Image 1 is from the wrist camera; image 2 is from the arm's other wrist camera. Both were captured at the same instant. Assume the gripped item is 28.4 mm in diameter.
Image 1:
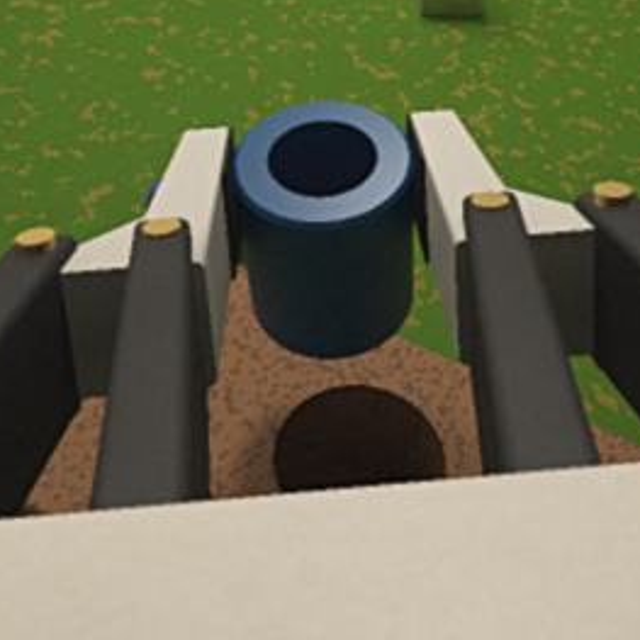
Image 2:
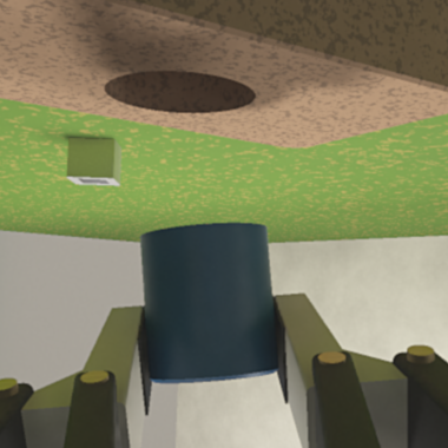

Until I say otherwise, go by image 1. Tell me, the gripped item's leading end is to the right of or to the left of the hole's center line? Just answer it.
Left
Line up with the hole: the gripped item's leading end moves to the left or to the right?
Right
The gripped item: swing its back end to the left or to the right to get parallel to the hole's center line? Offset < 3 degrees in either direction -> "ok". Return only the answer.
Right
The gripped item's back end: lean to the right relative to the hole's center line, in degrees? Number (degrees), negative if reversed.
-6
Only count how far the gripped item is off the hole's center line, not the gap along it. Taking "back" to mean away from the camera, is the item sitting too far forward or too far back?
too far back
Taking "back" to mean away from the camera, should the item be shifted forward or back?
forward
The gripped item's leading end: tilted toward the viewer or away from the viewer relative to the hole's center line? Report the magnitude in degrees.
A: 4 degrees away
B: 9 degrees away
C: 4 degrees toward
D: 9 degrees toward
A
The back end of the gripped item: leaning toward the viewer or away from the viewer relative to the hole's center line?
Toward
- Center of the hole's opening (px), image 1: (359,458)
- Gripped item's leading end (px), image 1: (332,290)
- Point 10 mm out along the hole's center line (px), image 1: (364,423)
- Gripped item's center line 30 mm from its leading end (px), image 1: (323,165)
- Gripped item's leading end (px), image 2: (203,232)
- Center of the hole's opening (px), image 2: (180,94)
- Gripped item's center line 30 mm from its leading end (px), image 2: (213,368)
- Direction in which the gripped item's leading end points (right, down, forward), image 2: [-0.08, -0.99, 0.11]
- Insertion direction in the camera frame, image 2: [0.03, -1.00, 0.07]
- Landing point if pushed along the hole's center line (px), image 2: (208,113)
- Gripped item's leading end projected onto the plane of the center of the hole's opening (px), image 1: (323,388)
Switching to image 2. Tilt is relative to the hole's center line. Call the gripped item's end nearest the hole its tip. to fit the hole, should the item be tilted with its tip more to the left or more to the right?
right
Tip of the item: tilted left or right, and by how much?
Left by 6°
